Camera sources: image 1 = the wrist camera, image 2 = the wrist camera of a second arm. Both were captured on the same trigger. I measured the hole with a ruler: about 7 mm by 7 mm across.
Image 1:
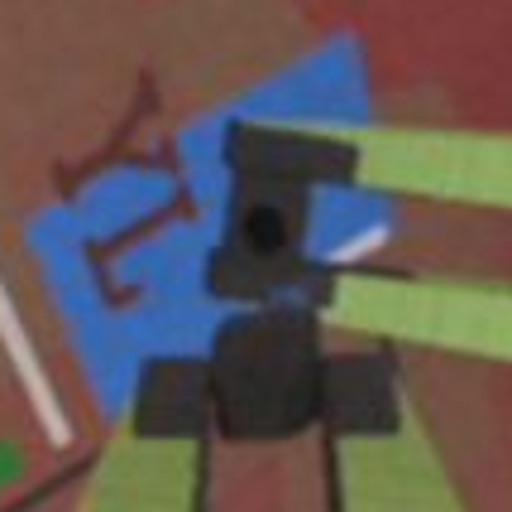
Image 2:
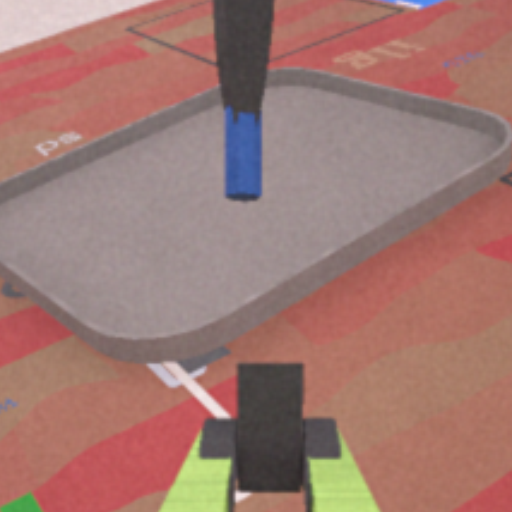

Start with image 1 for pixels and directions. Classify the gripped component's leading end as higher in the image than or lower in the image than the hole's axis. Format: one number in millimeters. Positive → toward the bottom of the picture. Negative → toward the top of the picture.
5.4
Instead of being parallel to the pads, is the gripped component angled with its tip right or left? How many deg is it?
Right, 4°
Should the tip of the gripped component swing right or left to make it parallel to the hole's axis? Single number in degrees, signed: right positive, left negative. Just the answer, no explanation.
-3
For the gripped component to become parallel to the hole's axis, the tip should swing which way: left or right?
Left
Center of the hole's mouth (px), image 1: (264, 231)
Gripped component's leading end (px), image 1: (284, 307)
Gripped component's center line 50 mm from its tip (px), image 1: (258, 407)
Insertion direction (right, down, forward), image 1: [0.03, -0.38, 0.92]
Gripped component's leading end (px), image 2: (243, 197)
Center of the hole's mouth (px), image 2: (270, 362)
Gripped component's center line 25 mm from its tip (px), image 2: (243, 38)
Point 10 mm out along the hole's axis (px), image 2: (270, 307)
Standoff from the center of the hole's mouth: 28.3 mm
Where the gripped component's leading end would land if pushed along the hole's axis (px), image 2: (244, 362)
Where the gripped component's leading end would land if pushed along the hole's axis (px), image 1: (285, 269)
